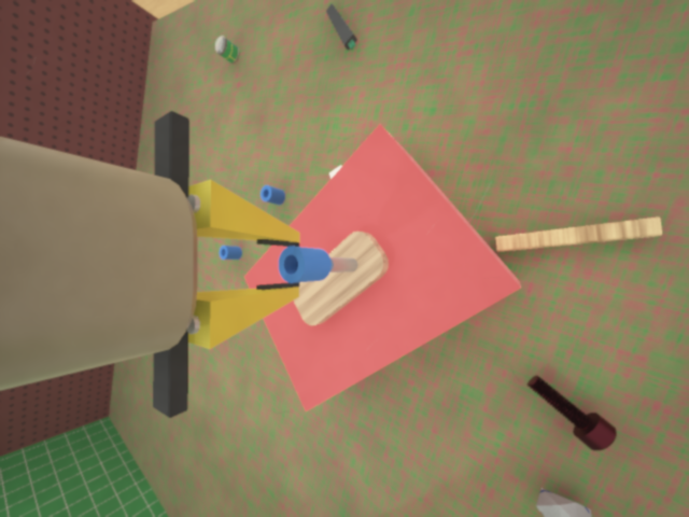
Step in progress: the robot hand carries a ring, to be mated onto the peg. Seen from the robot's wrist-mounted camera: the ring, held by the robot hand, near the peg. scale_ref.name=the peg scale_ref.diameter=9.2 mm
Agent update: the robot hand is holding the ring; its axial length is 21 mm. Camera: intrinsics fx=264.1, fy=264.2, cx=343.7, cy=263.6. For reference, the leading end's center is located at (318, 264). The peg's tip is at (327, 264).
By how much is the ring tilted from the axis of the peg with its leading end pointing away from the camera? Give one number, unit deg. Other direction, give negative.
0
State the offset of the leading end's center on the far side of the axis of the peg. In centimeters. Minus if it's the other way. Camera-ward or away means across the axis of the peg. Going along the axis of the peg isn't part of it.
+0.01
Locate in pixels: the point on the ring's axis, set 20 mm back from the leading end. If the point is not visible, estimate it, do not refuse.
(293, 264)
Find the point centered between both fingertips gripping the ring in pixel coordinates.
(296, 264)
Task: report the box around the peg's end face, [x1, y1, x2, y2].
[320, 256, 333, 272]
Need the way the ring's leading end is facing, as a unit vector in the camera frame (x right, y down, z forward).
[0.55, 0.00, 0.84]
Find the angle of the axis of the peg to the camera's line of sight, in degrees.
37°
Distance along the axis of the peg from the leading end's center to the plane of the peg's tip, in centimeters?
0.78 cm
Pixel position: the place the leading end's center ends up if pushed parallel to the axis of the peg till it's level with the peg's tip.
(327, 264)
